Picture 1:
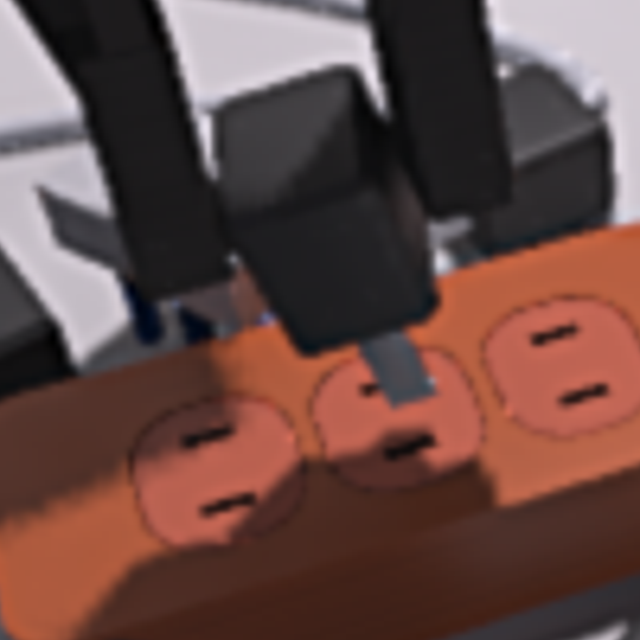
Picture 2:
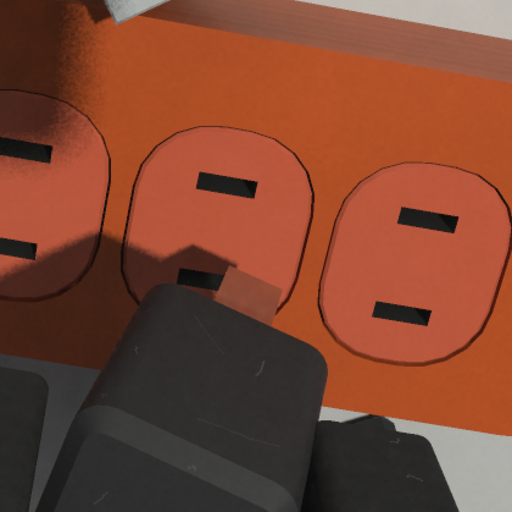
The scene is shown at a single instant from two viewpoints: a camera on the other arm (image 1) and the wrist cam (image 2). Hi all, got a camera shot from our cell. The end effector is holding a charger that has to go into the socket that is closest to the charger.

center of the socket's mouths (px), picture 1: (397, 416)
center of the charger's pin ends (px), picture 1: (410, 363)
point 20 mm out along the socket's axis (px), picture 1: (375, 310)
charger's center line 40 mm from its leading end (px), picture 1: (291, 147)
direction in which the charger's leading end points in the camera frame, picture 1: [0.20, 0.63, 0.75]
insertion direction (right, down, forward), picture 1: [0.01, 0.71, 0.70]
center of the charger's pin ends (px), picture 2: (232, 329)
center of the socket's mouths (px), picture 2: (216, 233)
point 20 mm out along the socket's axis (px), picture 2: (221, 314)
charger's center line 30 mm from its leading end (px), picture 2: (172, 485)
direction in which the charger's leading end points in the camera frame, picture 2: [0.22, -0.31, 0.93]
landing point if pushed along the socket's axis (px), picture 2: (228, 273)
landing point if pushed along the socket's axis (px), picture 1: (425, 435)

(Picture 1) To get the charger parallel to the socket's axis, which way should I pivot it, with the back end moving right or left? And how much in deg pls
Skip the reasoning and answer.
right, 12.2°

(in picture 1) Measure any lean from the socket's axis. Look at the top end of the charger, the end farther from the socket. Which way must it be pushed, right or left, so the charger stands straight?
Right

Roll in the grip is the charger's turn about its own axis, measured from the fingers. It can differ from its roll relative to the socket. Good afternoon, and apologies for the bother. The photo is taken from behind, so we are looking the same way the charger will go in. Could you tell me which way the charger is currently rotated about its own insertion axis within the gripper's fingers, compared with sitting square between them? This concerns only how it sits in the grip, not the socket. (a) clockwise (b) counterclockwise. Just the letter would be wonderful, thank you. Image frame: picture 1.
a

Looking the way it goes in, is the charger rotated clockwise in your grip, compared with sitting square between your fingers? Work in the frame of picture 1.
Yes

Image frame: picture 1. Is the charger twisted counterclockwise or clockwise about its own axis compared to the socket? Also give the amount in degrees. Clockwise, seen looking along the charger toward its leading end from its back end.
clockwise, 10.5°

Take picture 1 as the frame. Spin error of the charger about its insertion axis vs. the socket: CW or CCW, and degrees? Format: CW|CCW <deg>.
CW 10.5

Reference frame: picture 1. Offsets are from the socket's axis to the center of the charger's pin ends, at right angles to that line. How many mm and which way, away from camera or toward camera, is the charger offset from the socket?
4 mm toward the camera.

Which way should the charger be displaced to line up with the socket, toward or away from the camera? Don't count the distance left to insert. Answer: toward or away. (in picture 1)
away

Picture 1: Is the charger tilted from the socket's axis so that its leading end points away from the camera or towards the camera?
away

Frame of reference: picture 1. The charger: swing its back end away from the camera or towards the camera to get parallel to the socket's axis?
away

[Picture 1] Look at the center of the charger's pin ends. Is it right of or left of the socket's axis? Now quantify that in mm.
right, 3 mm

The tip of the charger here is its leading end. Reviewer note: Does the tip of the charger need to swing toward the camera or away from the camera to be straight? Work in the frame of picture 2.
The tip needs to swing 2.9° toward the camera.

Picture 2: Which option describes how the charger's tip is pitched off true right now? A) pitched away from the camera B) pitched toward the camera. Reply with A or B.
A
